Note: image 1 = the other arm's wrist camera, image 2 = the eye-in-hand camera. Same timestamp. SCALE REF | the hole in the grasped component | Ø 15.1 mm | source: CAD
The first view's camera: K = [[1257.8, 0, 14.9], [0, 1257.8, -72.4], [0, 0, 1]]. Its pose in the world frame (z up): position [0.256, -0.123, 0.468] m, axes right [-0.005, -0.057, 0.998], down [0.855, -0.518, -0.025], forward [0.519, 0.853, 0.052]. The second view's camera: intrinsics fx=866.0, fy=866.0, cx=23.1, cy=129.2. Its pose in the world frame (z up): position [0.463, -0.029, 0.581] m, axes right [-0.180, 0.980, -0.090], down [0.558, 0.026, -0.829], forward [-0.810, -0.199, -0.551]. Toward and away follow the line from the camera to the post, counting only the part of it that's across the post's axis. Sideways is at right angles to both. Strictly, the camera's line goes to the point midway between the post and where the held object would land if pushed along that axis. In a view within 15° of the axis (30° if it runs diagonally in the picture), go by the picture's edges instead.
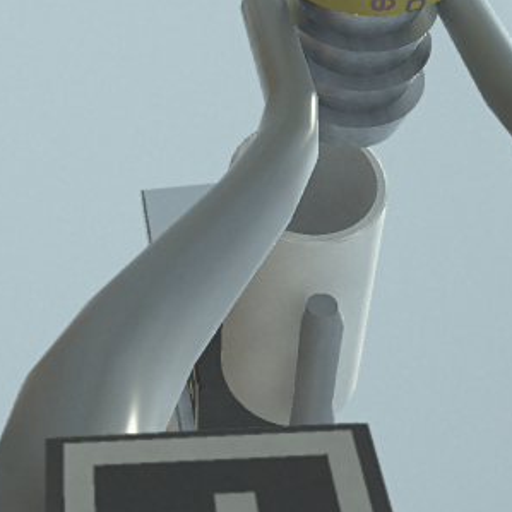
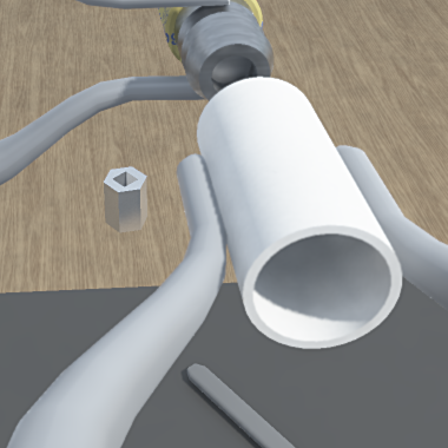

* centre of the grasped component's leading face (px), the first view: (307,178)
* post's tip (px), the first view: (345,105)
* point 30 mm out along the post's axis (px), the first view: (324,274)
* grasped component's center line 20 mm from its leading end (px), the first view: (296,283)
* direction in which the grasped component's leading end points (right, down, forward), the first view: [-0.09, -0.76, -0.64]
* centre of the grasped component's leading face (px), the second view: (254,129)
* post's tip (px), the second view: (234,76)
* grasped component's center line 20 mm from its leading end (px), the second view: (285,201)
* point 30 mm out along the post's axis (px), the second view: (274,172)
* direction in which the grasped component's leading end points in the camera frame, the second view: [0.04, -0.47, 0.88]
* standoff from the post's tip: 13 mm
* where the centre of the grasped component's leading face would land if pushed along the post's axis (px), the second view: (239,92)
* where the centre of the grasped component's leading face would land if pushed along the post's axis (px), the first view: (314,101)
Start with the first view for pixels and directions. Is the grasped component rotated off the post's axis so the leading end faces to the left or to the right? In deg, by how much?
0°
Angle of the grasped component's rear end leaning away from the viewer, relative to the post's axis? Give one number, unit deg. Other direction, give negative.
0
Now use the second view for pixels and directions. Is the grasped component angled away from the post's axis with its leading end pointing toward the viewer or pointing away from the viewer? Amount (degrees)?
0°
